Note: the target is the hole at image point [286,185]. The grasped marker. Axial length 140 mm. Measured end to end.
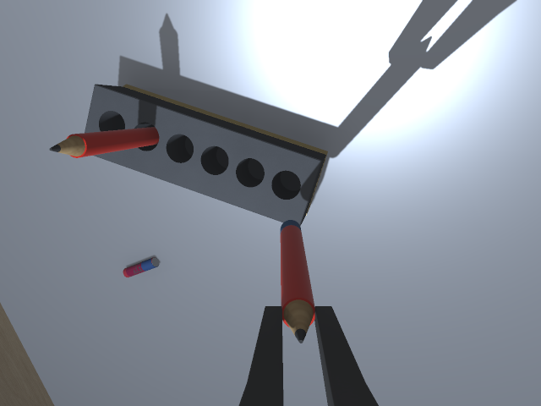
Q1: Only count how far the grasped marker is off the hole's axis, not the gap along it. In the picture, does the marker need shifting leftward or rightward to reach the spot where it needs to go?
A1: It needs shifting leftward.
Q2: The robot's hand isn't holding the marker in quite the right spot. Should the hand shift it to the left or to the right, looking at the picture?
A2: It should shift it to the left.
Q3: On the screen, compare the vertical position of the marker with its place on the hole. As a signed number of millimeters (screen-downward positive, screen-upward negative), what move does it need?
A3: -22.0 mm
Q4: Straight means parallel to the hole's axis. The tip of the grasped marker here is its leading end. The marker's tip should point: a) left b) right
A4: b
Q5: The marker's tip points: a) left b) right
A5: a
